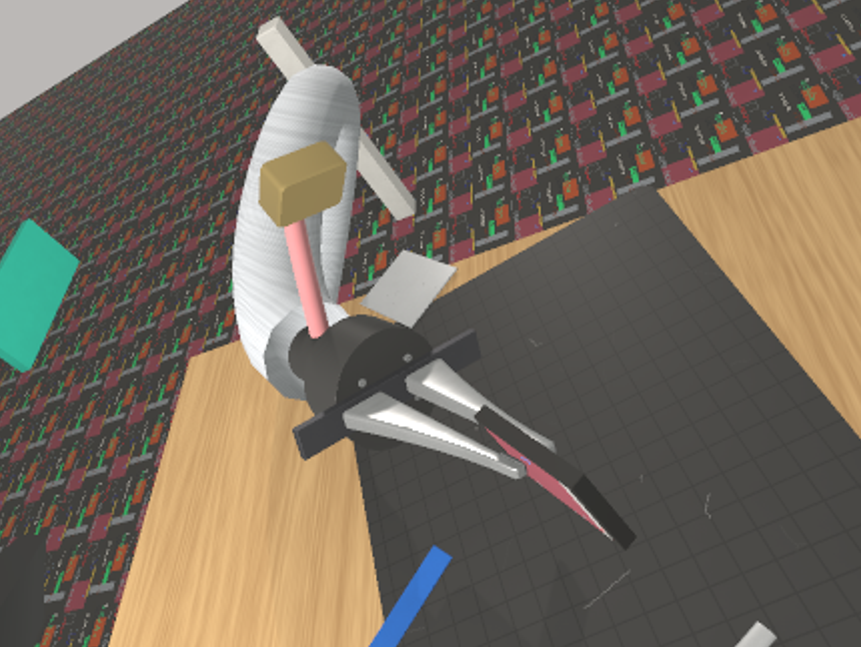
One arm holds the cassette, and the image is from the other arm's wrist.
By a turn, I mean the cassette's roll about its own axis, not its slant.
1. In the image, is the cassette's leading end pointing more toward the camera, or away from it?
toward
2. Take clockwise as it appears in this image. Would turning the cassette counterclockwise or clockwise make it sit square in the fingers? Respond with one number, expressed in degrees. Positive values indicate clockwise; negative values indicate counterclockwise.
27
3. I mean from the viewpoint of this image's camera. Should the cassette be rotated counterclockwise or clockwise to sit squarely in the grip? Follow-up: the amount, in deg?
clockwise, 27°
